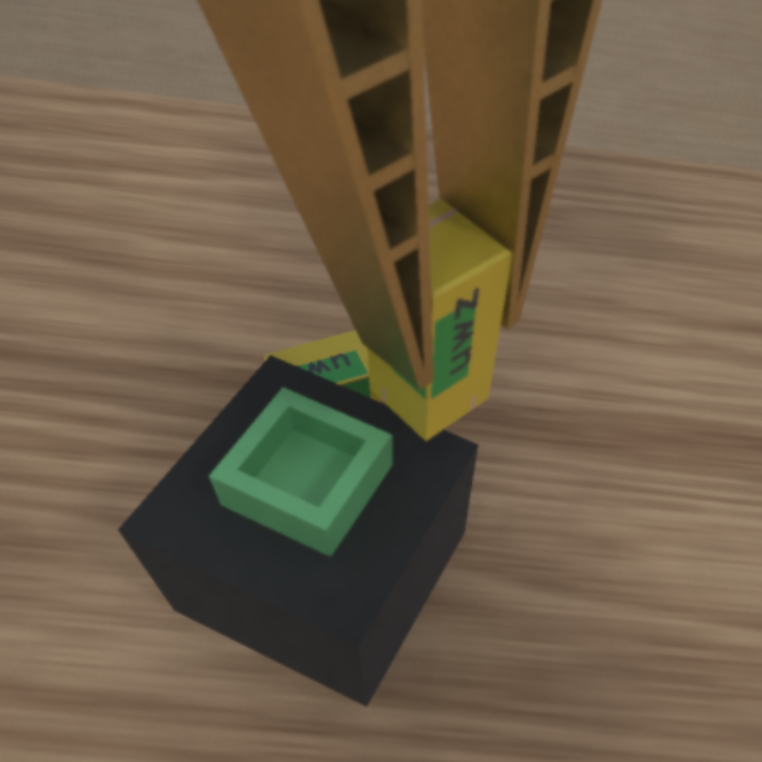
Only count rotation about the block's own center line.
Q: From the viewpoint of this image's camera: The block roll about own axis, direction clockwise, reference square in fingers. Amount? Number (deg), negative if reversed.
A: 0
